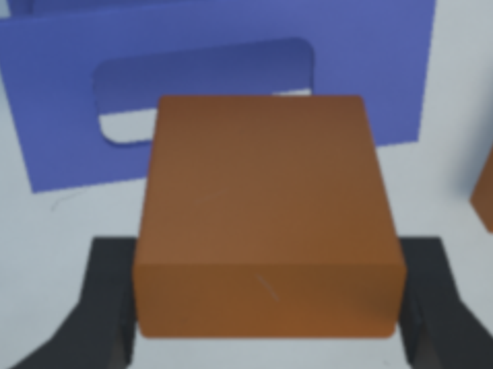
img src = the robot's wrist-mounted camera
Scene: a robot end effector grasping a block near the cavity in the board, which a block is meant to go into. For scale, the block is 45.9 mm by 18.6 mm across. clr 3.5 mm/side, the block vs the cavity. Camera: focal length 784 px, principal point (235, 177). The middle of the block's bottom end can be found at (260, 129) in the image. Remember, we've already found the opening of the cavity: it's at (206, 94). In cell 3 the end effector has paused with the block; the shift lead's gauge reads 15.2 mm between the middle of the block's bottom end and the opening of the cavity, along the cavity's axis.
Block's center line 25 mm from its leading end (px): (263, 197)
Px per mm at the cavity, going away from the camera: 3.5
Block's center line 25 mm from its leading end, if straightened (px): (283, 198)
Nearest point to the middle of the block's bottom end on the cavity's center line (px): (215, 130)
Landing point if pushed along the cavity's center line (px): (248, 94)

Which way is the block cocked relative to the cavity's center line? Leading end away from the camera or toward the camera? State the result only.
Away

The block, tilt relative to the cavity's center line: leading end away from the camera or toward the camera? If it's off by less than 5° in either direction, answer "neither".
neither

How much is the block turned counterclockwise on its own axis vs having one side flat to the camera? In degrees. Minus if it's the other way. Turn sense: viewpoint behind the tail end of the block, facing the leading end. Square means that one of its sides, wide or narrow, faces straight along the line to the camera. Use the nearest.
-3

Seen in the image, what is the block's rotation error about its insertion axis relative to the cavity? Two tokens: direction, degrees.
clockwise 3

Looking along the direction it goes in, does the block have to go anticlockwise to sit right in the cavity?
Yes

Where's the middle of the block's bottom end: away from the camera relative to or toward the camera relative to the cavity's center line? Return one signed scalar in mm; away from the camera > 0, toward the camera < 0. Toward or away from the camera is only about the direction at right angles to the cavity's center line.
3.3

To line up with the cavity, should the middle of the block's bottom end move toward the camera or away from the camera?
Toward

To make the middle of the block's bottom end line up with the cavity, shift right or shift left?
Left

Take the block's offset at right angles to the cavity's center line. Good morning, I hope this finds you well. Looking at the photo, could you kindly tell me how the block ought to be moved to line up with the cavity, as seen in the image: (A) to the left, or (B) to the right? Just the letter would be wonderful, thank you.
A
